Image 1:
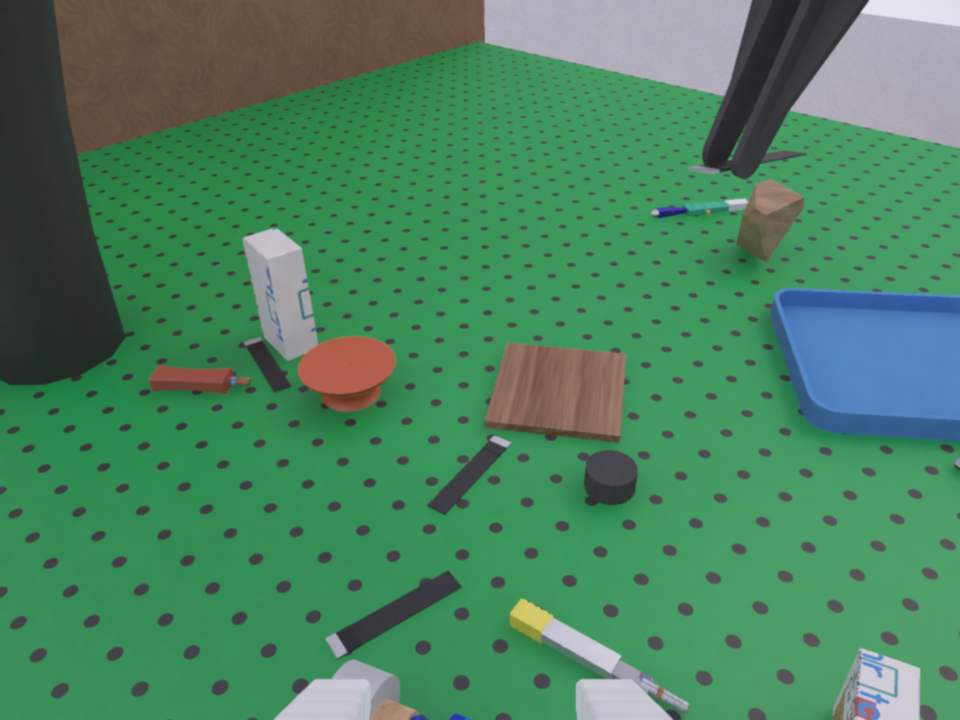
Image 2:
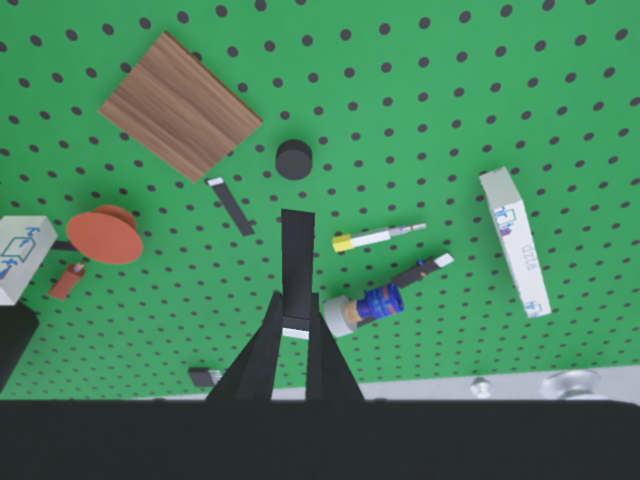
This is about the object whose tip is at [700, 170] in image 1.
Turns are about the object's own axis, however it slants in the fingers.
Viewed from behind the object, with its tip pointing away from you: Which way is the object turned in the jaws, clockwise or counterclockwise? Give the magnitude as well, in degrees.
clockwise, 9 deg

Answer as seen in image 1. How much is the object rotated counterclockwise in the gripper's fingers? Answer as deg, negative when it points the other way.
9
